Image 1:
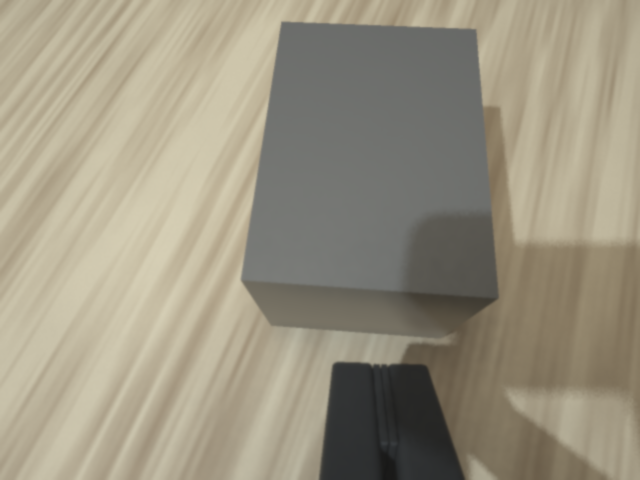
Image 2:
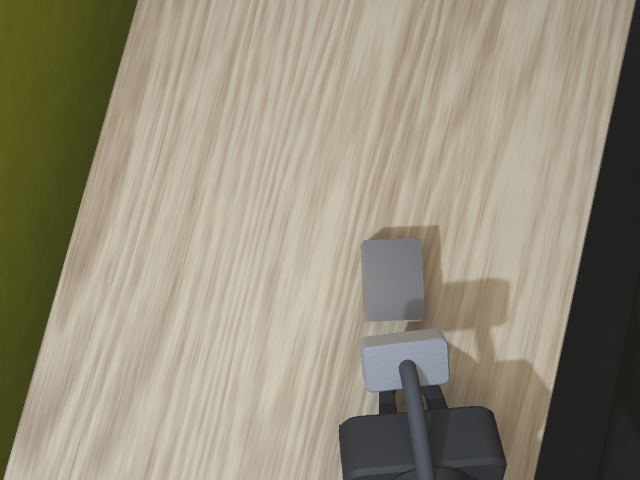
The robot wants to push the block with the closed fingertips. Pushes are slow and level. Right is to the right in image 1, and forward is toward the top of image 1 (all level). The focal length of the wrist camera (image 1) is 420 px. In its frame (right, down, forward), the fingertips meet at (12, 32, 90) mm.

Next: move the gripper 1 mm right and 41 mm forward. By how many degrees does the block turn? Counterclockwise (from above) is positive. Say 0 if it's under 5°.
0
